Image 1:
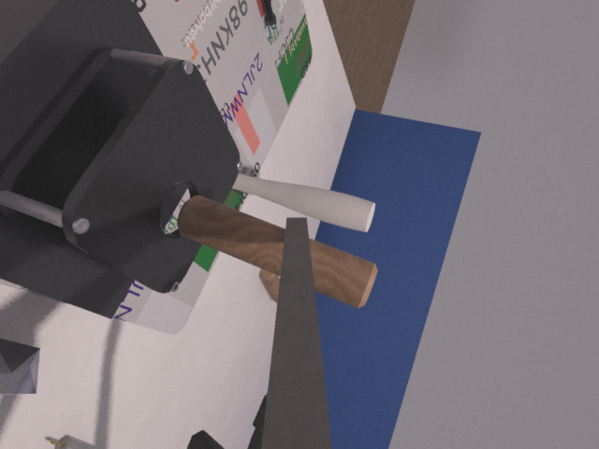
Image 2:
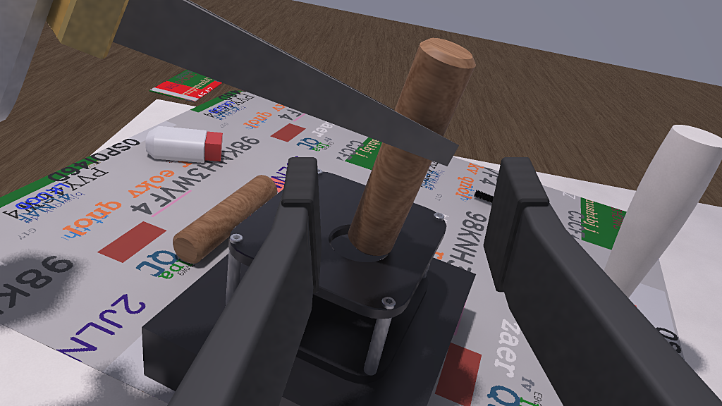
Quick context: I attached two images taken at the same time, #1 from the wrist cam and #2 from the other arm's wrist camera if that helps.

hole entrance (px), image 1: (181, 210)
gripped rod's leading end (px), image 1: (187, 214)
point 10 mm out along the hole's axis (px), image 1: (200, 216)
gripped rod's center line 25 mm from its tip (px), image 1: (239, 235)
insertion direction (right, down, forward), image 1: [-0.91, -0.27, 0.31]
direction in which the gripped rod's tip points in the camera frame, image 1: [-0.92, -0.35, 0.19]
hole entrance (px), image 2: (359, 242)
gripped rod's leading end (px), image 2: (369, 242)
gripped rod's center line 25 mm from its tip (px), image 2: (389, 193)
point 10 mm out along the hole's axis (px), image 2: (364, 221)
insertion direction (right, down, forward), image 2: [-0.18, 0.84, 0.51]
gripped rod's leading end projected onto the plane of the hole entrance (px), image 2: (368, 245)
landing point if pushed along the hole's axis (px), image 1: (185, 213)

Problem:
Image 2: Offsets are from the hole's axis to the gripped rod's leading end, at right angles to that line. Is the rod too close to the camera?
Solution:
Yes.

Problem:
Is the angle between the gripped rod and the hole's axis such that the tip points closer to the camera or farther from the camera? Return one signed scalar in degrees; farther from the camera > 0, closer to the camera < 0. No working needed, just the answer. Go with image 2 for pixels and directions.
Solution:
+4

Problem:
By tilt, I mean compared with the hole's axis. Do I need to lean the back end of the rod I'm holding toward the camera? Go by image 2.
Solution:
No.

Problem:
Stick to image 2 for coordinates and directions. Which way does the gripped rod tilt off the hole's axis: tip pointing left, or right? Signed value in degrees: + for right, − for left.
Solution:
-8

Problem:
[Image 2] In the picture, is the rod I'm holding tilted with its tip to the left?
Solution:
Yes

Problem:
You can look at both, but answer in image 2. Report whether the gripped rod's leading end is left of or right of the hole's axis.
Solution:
right
